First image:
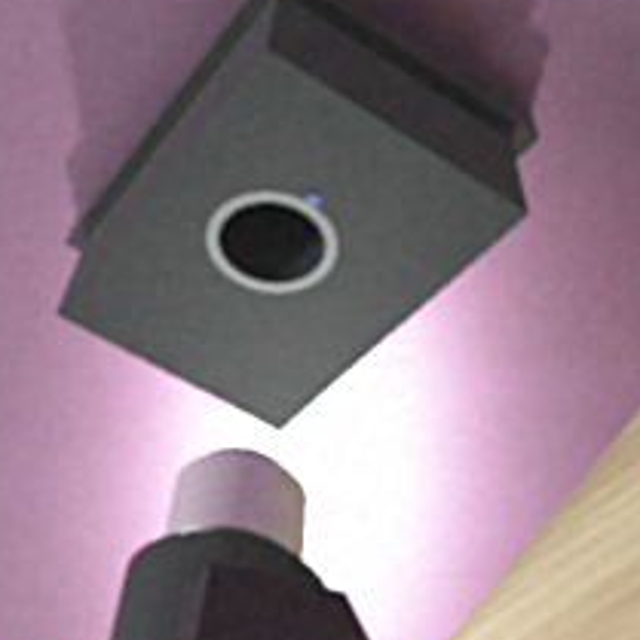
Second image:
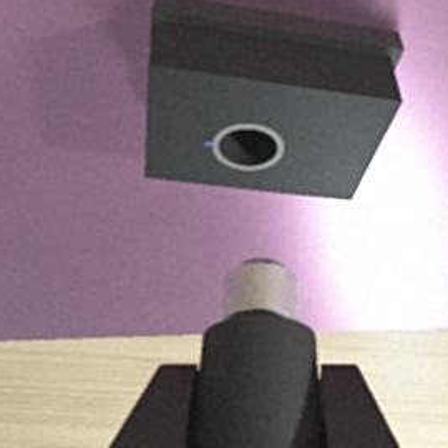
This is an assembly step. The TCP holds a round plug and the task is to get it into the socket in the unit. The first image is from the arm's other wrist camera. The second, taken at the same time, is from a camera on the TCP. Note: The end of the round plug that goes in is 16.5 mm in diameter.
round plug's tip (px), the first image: (243, 475)
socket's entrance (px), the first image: (271, 243)
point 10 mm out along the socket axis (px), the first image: (264, 290)
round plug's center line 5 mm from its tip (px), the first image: (238, 513)
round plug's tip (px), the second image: (260, 270)
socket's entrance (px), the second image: (248, 148)
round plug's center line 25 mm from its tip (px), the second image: (258, 405)
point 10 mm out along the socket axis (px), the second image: (246, 177)
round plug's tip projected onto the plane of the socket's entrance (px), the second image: (265, 143)
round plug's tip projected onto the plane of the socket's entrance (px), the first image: (272, 269)
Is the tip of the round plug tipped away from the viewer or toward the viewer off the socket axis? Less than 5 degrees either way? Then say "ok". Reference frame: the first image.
ok
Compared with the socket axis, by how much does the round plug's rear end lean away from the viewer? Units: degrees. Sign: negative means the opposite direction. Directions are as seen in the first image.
+1
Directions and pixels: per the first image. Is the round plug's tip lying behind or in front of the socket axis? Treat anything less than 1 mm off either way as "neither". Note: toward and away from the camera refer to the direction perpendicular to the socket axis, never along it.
behind
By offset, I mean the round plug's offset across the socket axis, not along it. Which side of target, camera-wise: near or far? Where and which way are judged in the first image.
Far.
